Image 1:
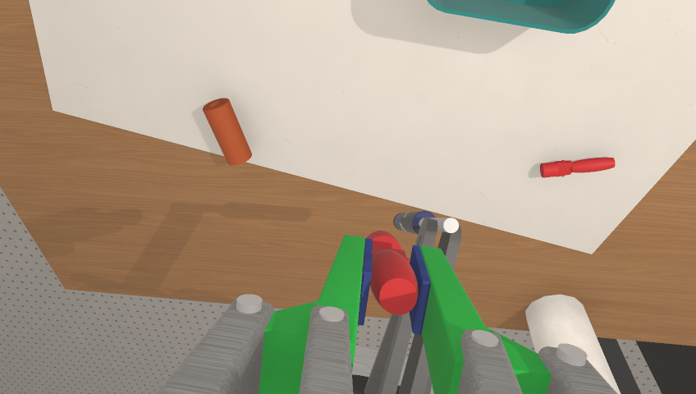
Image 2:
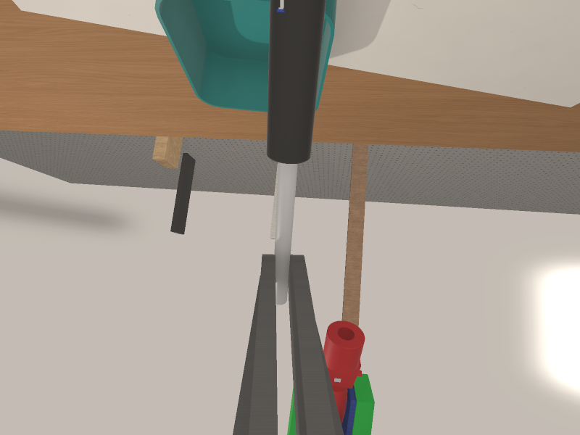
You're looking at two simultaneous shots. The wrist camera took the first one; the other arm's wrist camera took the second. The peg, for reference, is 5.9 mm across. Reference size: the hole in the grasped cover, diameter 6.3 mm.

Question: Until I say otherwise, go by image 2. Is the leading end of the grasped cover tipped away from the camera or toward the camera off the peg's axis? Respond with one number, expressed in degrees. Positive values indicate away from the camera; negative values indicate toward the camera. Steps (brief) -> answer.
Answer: Leading end at (345, 333)
30 mm back along its center line: (333, 389)
If it were straight, that would be at (334, 381)
The difference has a component of 8.4 px toward the camera
At about 2.35 px/mm, that's 8.4 / 2.35 = 3.6 mm
Its rear end leans asin(3.6 / 30) = 7° that way, so its leading end points away from the camera
Answer: +7

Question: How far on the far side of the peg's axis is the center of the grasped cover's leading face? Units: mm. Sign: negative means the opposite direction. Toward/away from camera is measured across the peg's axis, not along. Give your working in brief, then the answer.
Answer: Image 2: leading end at (345, 333), peg at (279, 299)
Image 1: leading end at (380, 248), peg at (451, 225)
Let g be the gap along the axis, d the offset away from image 2's camera, and s the offset to the right in image 2
s ≈ 26.6 mm
In image 2 it looks 10.7 mm out along the axis: 0.7 g - 0.7 d + 0.11 s = 10.7
In image 1 it looks 10.8 mm across the axis (down is positive): -1.0 d + 0.03 s = 10.8
Solving: g = 1.1 mm, d = -10.0 mm
Answer: -10.0
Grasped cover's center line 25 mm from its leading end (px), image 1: (386, 263)
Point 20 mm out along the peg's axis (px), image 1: (465, 226)
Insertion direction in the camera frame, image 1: [0.03, 0.04, 1.00]
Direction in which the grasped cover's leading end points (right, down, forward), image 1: [0.02, -0.08, 1.00]
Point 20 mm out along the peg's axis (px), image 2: (277, 332)
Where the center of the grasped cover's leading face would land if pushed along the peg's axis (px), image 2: (346, 331)
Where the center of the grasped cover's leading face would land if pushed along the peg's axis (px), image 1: (380, 248)

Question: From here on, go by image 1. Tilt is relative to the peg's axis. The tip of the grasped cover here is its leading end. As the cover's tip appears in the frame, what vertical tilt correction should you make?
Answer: Tip tilted down
